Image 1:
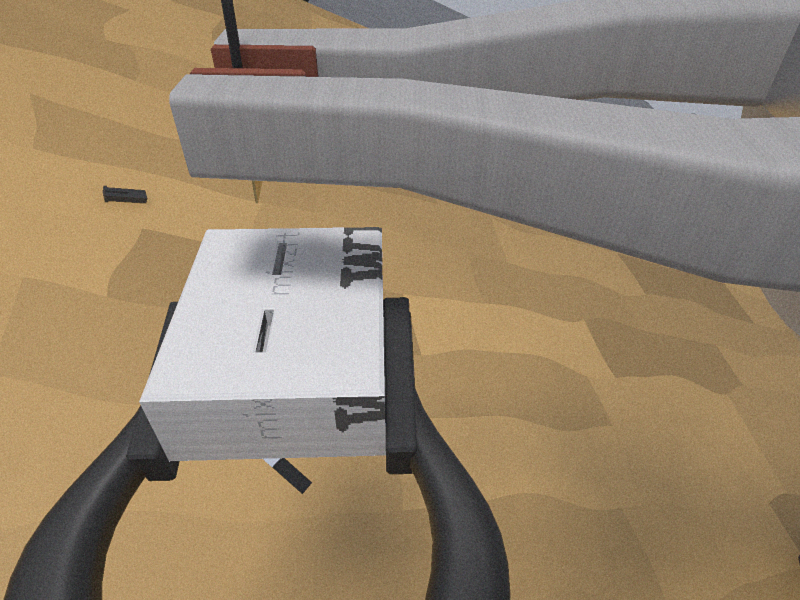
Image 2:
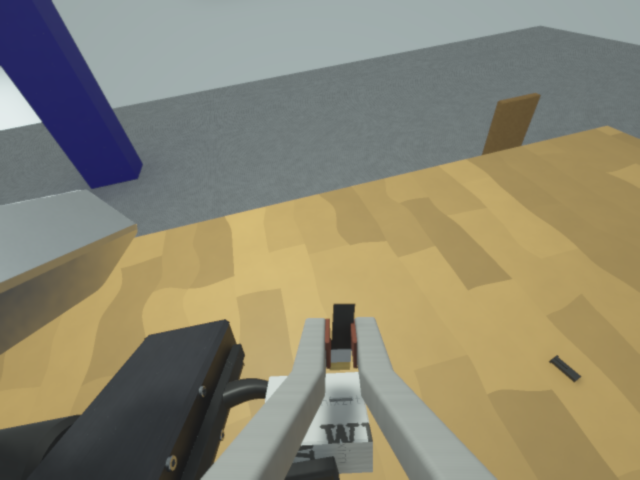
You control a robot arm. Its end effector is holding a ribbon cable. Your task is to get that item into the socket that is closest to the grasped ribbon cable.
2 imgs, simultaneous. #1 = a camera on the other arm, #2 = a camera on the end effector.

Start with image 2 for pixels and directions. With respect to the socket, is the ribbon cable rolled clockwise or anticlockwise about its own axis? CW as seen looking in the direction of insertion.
anticlockwise

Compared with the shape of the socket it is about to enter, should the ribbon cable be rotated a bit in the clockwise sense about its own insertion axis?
Yes
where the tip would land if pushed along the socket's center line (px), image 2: [340, 396]
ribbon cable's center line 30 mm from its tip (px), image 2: [344, 304]
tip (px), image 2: [339, 369]

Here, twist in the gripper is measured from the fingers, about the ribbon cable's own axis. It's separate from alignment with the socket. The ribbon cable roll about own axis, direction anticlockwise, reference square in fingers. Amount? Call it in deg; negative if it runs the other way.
8.2
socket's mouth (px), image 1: [279, 257]
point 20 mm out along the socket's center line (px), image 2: [339, 359]
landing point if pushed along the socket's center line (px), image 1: [271, 256]
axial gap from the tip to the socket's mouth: 14 mm
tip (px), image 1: [259, 191]
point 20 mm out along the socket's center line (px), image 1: [261, 157]
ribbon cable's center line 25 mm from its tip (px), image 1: [231, 28]

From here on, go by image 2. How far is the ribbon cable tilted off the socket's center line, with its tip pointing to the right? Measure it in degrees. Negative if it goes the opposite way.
-5.3

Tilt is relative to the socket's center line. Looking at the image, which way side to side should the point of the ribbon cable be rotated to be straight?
Right
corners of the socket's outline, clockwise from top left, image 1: [278, 241], [287, 241], [280, 273], [271, 274]

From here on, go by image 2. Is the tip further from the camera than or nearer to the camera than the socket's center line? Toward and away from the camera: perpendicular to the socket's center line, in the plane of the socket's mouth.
further
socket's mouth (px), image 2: [340, 399]

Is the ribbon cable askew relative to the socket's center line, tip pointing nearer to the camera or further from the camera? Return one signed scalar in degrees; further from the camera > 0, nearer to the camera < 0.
-0.5

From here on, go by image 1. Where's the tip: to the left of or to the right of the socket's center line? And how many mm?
left, 1 mm

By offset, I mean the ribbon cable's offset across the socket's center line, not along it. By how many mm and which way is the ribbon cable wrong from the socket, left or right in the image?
1 mm left

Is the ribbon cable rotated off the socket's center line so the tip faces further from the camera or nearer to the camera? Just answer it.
nearer

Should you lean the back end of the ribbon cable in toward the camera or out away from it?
toward
